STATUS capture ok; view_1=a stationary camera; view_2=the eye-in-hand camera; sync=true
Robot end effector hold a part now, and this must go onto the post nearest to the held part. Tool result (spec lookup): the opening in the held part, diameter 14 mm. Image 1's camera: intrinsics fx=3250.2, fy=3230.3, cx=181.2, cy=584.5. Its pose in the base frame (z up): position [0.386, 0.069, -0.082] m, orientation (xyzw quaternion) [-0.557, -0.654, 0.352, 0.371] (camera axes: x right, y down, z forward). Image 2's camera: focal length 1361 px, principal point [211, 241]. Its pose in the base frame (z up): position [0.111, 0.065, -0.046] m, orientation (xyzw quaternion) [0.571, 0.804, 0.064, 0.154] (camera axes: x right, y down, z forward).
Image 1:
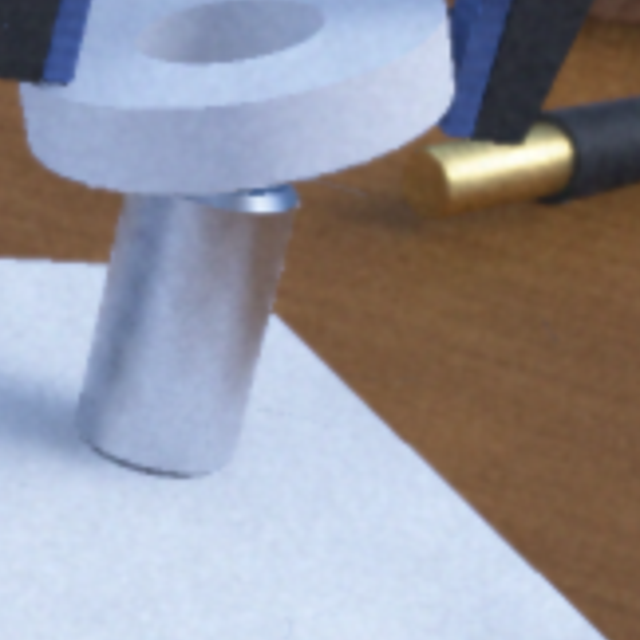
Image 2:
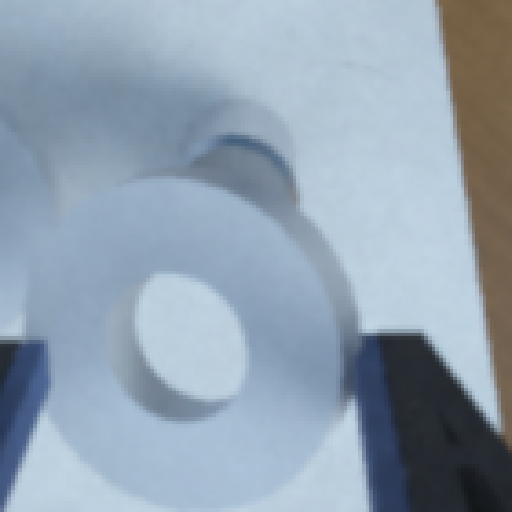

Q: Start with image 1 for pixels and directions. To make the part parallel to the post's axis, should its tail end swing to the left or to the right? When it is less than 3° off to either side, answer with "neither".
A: right
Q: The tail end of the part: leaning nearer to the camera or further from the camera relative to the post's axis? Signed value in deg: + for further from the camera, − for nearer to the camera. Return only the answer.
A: -5
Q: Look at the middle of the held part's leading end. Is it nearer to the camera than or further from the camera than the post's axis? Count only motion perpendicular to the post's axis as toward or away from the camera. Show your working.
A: Image 1: leading end at [240, 114], post at [218, 168]
Image 2: leading end at [202, 329], post at [231, 202]
Let g be the gap along the axis, d the offset away from image 1's camera, and s the offset to the right in image 1
s ≈ 0.7 mm
In image 1 it looks 4.2 mm out along the axis: 0.95 g + 0.3 d = 4.2
In image 2 it looks 12.2 mm out along the axis: 0.23 g - 0.96 d + 0.18 s = 12.2
Solving: g = 7.8 mm, d = -10.7 mm
Answer: nearer
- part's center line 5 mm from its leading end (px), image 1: [232, 50]
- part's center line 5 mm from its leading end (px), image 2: [181, 344]
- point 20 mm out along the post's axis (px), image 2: [224, 257]
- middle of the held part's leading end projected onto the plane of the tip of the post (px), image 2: [206, 304]
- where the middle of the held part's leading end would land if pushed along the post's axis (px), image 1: [217, 212]
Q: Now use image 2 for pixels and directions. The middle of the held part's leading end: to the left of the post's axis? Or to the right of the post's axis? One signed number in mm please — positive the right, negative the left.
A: -1.1
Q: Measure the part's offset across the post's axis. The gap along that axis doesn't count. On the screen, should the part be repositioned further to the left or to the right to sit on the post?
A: It should be repositioned further to the right.
